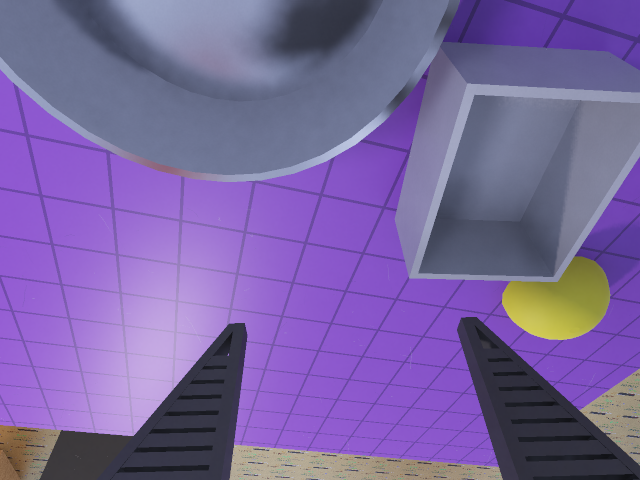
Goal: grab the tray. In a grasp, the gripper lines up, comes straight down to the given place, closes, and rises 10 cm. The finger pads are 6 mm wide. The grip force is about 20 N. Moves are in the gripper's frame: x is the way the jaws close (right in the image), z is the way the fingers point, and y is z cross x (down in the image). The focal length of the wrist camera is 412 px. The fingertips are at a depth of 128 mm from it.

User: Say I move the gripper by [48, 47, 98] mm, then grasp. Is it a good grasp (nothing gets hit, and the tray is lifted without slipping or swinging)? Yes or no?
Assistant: Yes

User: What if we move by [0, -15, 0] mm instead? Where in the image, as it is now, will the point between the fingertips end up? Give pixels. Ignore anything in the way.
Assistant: [354, 293]

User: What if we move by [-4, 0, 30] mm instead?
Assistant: [336, 258]

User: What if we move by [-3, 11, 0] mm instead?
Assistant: [341, 347]

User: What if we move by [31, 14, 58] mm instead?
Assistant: [411, 234]
